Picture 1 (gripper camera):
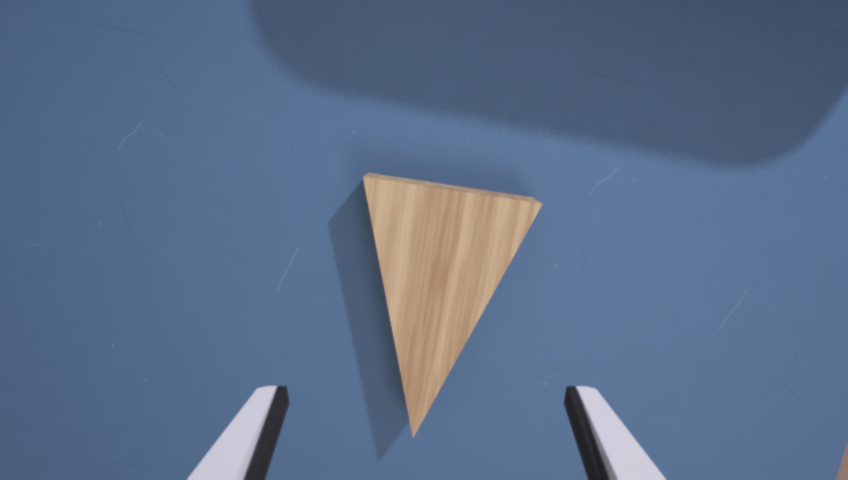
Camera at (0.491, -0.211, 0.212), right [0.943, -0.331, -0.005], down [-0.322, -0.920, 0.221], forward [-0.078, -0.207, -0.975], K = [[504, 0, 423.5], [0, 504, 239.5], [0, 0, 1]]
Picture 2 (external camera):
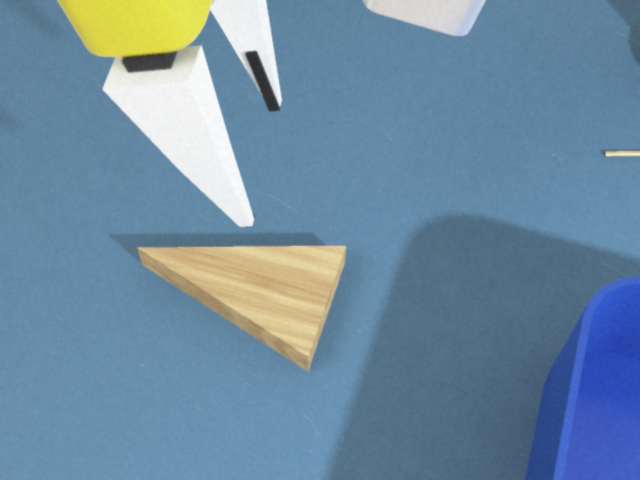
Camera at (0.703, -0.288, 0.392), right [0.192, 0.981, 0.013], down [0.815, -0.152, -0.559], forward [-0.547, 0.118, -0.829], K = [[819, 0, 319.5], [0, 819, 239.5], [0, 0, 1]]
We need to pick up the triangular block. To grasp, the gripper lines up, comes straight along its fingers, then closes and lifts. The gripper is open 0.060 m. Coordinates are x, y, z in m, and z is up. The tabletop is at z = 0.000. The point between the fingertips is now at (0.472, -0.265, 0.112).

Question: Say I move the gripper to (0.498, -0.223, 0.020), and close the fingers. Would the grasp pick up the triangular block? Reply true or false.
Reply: false

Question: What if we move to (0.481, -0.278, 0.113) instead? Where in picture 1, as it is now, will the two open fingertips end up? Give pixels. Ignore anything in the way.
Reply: (347, 435) and (621, 436)
